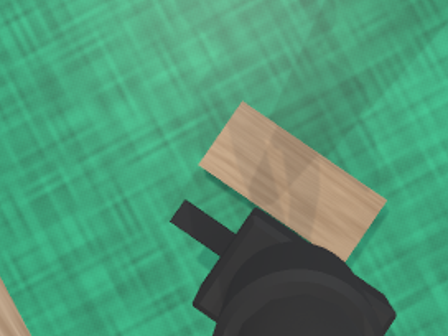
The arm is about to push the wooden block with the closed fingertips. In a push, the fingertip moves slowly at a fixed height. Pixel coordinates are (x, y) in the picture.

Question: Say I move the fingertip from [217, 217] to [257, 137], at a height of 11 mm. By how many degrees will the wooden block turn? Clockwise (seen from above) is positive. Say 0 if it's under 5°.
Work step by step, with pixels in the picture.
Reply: In the picture, it goes mostly up.
The center of mass is at [292, 181].
The push's line passes left of the center of mass.
Pushing up, left of the center of mass, turns it clockwise.
Answer: 36
